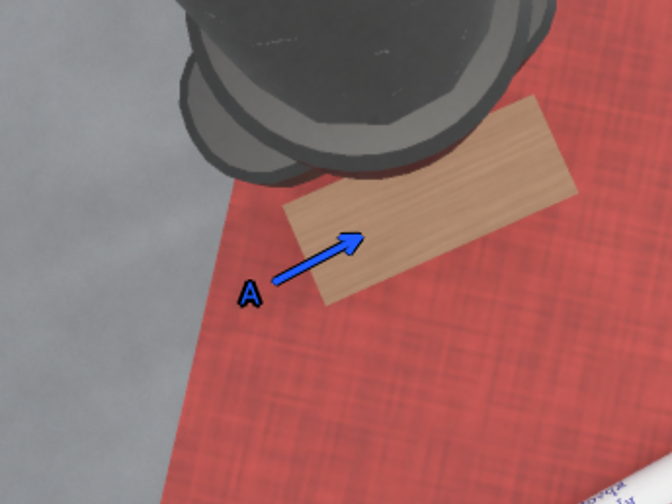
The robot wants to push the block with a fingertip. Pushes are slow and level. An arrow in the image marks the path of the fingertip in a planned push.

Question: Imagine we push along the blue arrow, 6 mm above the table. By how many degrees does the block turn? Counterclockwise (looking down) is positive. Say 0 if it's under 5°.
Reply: 0
